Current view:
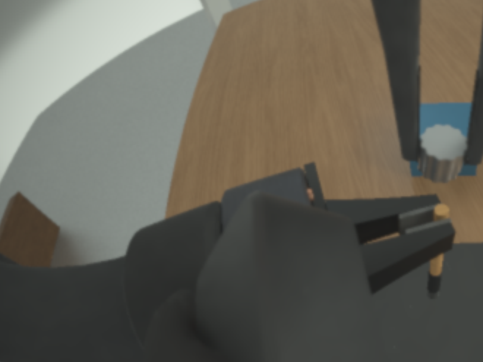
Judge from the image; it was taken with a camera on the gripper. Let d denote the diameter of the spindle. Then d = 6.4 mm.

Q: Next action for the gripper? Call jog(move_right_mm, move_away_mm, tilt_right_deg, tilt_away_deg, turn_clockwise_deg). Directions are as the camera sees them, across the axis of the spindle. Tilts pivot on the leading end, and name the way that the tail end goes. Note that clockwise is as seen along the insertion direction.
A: jog(2.6, 2.4, -5, 7, 0)
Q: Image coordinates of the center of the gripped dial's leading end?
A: [439, 165]
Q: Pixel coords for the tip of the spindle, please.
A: [441, 209]
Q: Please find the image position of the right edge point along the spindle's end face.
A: [449, 210]
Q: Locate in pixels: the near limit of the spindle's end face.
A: [441, 215]
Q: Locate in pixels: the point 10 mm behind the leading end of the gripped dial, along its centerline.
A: [442, 148]
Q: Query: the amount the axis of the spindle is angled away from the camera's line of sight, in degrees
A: 37°
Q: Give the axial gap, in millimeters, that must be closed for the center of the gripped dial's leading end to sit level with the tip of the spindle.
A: 30 mm
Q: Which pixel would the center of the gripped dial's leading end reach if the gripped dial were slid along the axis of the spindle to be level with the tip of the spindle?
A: [435, 213]
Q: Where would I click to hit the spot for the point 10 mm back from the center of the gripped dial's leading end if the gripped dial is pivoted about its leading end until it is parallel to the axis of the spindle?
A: [440, 145]
